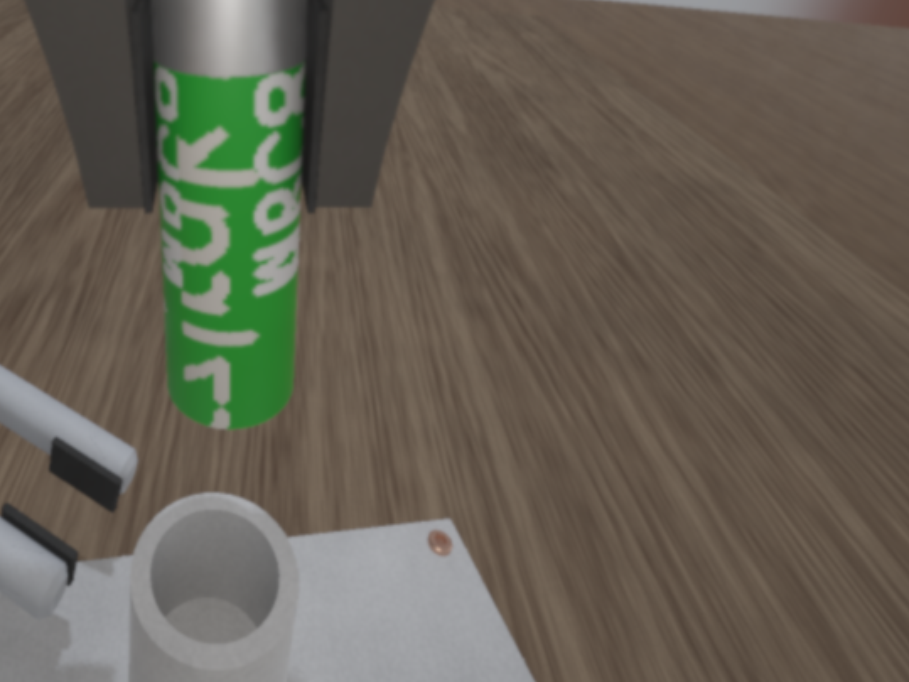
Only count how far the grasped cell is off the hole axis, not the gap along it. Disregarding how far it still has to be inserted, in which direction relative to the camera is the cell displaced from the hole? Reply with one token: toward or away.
away
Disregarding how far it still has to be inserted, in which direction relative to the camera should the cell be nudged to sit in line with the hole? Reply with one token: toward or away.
toward
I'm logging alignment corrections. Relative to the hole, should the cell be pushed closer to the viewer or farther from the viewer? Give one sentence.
It should be pushed closer to the viewer.
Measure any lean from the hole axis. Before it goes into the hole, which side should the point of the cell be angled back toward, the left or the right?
It should be angled back toward the left.
